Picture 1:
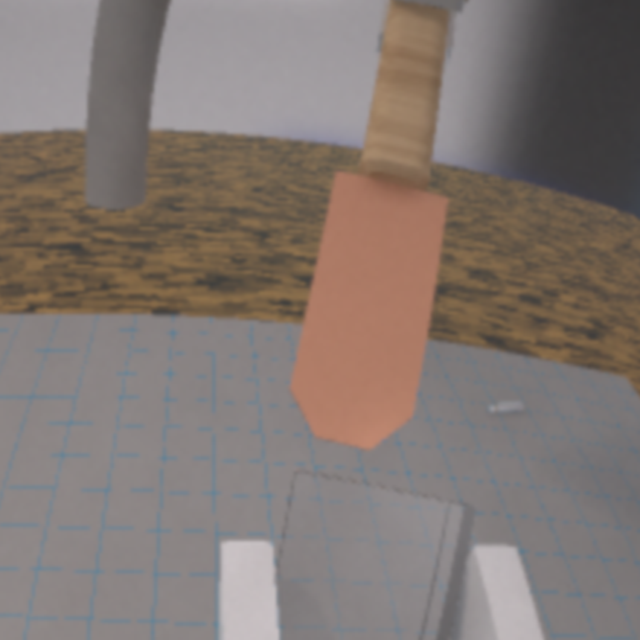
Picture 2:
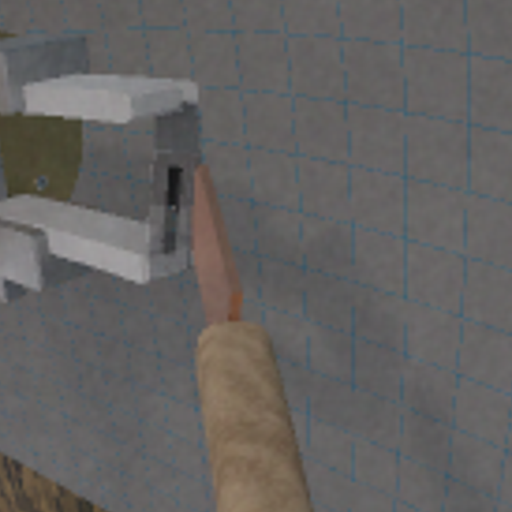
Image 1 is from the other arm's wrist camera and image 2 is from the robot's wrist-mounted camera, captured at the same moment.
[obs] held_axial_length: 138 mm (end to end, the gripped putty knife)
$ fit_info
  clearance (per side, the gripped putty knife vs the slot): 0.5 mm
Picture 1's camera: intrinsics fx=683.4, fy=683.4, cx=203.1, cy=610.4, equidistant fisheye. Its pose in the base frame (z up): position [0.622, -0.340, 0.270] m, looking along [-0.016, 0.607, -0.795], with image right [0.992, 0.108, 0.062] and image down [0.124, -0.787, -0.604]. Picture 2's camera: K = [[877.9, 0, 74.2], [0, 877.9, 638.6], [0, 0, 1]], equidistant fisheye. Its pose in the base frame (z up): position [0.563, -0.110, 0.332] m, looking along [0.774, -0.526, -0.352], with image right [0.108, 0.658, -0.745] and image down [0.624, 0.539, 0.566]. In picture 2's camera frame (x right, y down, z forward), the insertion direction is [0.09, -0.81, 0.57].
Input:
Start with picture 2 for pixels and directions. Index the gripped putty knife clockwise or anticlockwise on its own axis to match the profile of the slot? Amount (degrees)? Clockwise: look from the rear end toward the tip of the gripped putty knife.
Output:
3 deg clockwise
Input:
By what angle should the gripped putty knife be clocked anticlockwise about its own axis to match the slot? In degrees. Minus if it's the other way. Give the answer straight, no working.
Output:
-3
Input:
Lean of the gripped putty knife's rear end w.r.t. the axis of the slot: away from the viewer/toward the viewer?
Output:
away
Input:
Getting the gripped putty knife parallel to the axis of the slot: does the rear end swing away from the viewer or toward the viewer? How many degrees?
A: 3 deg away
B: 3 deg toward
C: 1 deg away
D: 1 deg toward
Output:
B
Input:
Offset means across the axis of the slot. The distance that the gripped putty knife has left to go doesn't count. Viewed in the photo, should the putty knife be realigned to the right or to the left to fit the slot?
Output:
Left
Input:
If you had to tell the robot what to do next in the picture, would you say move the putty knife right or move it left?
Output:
I'd say move it left.
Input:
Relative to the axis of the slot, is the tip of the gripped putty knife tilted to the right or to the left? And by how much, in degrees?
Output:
6 deg left
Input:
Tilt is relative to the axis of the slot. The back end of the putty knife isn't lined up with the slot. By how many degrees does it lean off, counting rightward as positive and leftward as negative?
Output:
+6°
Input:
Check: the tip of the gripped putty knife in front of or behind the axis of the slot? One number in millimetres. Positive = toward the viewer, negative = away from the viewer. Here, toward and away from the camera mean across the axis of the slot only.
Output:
8.1
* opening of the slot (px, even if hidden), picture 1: [384, 487]
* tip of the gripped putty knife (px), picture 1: [342, 443]
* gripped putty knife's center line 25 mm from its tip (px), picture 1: [367, 321]
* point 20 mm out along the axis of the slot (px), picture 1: [402, 379]
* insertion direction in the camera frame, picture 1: [-0.17, 0.97, 0.17]
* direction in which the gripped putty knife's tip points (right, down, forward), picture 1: [-0.22, 0.97, 0.08]
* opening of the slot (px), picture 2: [172, 212]
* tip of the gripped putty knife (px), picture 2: [196, 194]
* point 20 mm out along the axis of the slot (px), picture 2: [171, 252]
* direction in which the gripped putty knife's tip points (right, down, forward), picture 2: [-0.01, -0.84, 0.54]
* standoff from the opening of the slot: 6.8 mm
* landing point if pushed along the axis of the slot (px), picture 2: [195, 182]
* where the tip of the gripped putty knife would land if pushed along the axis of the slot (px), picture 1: [336, 479]
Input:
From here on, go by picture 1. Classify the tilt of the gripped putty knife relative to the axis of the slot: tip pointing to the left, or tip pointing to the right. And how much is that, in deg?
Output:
2 deg left
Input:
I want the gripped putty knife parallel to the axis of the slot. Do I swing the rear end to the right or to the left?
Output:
left
